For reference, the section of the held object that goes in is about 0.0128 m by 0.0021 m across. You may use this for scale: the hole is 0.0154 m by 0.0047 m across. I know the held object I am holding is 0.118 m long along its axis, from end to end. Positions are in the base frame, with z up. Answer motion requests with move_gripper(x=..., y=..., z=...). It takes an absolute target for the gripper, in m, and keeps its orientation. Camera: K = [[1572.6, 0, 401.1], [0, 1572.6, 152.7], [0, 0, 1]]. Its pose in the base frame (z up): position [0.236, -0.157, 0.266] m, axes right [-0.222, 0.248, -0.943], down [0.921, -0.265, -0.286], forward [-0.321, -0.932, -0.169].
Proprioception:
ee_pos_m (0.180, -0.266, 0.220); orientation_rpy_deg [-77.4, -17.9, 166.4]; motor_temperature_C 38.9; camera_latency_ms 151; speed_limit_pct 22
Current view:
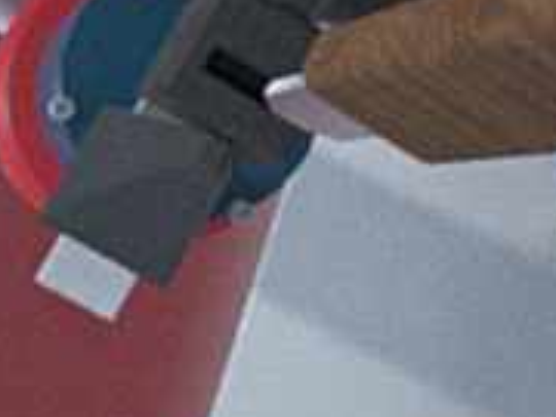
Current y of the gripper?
-0.266 m
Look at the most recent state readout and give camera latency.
151 ms
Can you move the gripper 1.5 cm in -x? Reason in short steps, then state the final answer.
Now at (0.180, -0.266, 0.220)
Move by (-0.015, 0.000, 0.000)
x: 0.180 - 0.015 = 0.165
y: -0.266 + 0.000 = -0.266
z: 0.220 + 0.000 = 0.220
Answer: move_gripper(x=0.165, y=-0.266, z=0.220)
